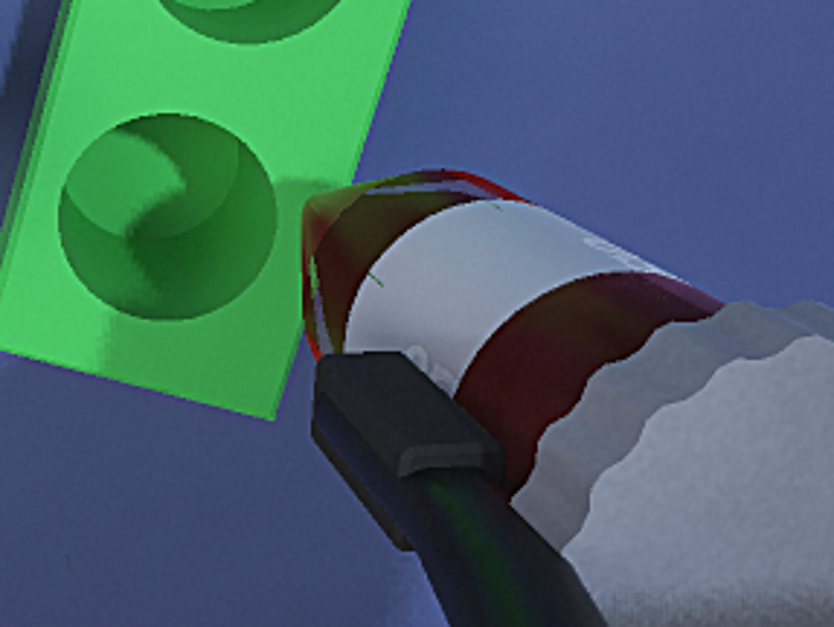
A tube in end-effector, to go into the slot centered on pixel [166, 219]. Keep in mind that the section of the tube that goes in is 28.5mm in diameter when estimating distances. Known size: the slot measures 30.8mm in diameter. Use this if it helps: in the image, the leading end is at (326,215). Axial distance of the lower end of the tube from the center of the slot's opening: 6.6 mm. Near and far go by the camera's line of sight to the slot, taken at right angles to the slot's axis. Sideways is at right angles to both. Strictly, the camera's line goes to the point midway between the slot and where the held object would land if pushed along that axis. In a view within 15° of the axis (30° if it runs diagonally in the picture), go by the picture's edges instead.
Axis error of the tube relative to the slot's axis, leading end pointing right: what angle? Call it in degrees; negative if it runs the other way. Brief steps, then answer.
Leading end at (326,215)
50 mm back along its center line: (570,407)
If it were straight, that would be at (467,409)
The difference has a component of 96.2 px right
At about 11.79 px/mm, that's 96.2 / 11.79 = 8.2 mm
Its tail end leans asin(8.2 / 50) = 9° that way, so its leading end points left
=> -9
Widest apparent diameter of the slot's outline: 219 px
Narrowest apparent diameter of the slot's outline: 207 px
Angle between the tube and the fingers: 0°
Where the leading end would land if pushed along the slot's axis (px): (314,199)
